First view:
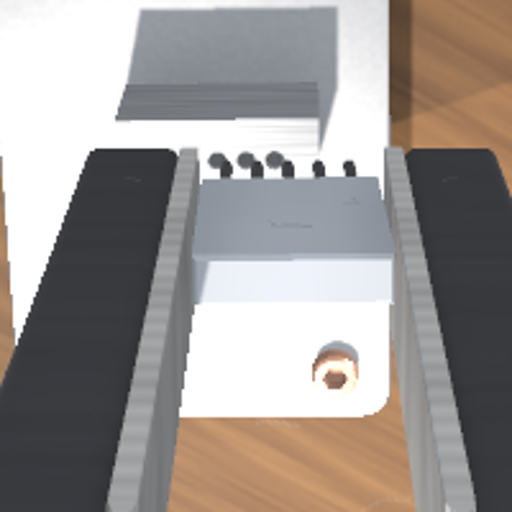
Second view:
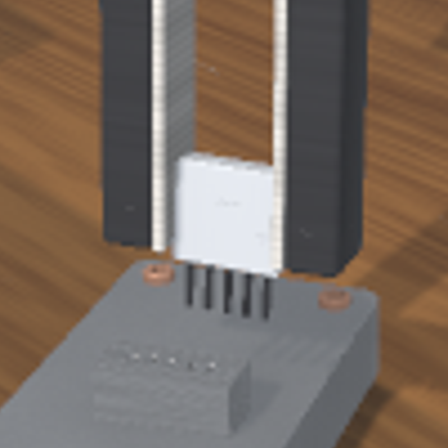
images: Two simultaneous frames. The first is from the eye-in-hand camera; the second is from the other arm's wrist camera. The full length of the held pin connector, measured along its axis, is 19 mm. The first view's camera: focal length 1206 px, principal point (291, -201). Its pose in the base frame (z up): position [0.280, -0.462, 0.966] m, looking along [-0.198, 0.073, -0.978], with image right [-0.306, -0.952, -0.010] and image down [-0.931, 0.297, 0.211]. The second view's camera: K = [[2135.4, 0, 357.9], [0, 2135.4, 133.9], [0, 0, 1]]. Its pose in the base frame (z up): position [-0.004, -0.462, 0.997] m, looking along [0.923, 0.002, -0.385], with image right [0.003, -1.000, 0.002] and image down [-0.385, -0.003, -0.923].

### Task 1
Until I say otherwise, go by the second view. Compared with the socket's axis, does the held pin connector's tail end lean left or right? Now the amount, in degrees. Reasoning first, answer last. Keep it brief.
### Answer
Tip at (226, 312)
10 mm back along its center line: (231, 236)
If it were straight, that would be at (225, 239)
The difference has a component of 6.1 px right
At about 8.18 px/mm, that's 6.1 / 8.18 = 0.7 mm
Its tail end leans asin(0.7 / 10) = 4° that way, so its tip points left
Final answer: 4° right
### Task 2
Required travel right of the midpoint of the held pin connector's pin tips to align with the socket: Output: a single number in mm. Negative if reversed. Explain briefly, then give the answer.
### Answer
Tip at (226, 312), socket at (171, 362)
Gap along the axis ≈ 6.5 mm
Pushed straight in, it lands at (228, 358)
Its miss has a component of 56.8 px right
Scale that way ≈ 8.03 px/mm
Offset = 56.8 / 8.03 = 7.1 mm
Final answer: -7.1
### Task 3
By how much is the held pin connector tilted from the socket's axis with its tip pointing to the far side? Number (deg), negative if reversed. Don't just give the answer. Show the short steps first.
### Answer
Tip at (226, 312)
10 mm back along its center line: (231, 236)
If it were straight, that would be at (225, 239)
The difference has a component of 3.3 px to the far side
At about 3.51 px/mm, that's 3.3 / 3.51 = 0.9 mm
Its tail end leans asin(0.9 / 10) = 5° that way, so its tip points to the near side
Final answer: -5
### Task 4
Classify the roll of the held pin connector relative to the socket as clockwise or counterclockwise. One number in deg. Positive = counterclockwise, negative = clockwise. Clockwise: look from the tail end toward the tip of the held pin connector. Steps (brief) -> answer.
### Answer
Across its tip, its midline runs from (185, 304) to (268, 320)
Matched to the socket, that would run from (185, 304) to (269, 319)
So it's rolled about 1° clockwise
Final answer: -1
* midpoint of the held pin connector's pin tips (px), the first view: (287, 165)
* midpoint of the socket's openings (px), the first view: (217, 161)
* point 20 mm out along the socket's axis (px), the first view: (198, 299)
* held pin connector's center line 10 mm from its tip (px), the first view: (290, 219)
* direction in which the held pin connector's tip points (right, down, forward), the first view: [-0.02, -0.10, 1.00]
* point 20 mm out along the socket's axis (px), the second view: (166, 217)
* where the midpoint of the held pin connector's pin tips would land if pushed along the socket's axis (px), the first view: (288, 128)
